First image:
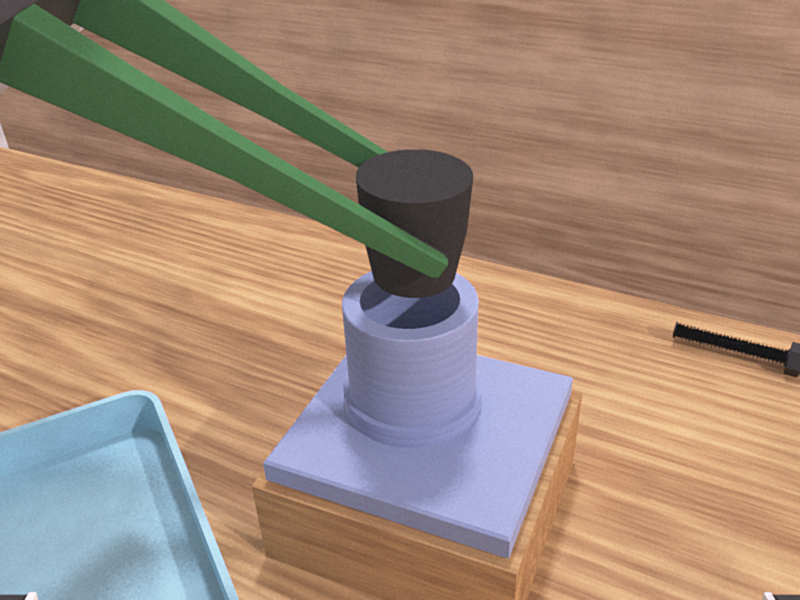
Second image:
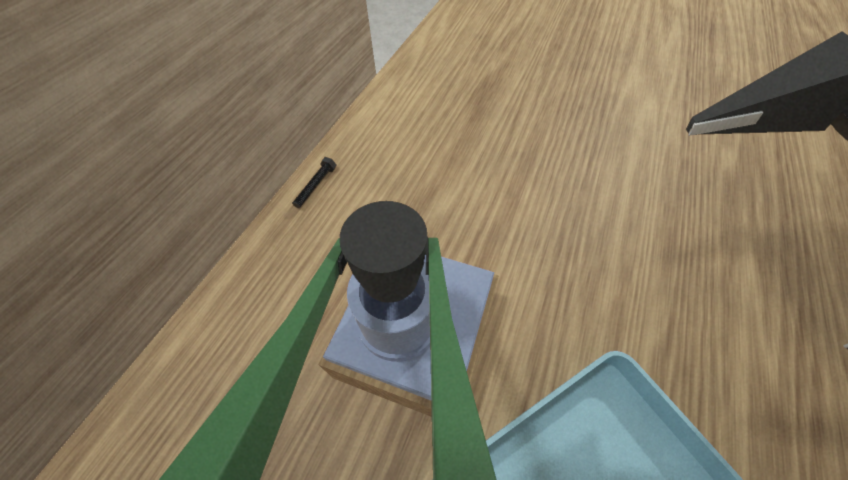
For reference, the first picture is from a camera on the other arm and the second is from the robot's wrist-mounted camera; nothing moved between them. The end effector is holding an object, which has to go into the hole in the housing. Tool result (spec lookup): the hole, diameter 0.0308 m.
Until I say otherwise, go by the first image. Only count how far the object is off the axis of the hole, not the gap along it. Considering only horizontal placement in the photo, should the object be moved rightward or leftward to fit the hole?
It should be moved leftward.
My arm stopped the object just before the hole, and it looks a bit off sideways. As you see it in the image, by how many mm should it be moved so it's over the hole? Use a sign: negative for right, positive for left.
+1.5 mm
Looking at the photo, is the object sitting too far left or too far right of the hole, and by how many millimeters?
Too far right, 1.5 mm
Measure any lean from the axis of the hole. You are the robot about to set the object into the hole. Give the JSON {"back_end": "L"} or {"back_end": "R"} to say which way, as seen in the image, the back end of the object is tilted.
{"back_end": "R"}
